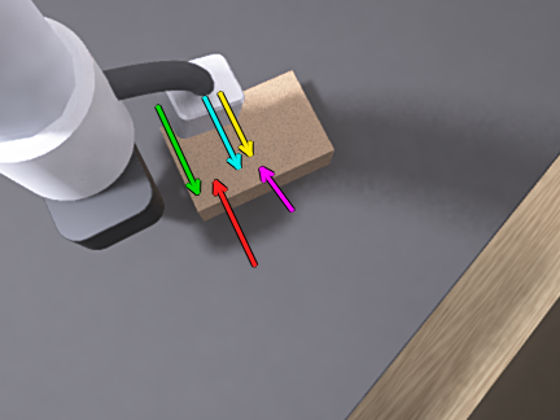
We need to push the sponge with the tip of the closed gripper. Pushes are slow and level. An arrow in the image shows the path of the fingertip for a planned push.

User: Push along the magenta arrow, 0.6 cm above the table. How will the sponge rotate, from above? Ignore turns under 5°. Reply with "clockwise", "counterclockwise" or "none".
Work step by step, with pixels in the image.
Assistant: The push goes from (291, 209) to (261, 168).
In the image, it goes mostly up.
The center of mass is at (247, 146). Projected to the push's height, it's at (248, 151).
The push's line passes through the center of mass.
Pushing up, through the center of mass, slides it with almost no turn.
Answer: none
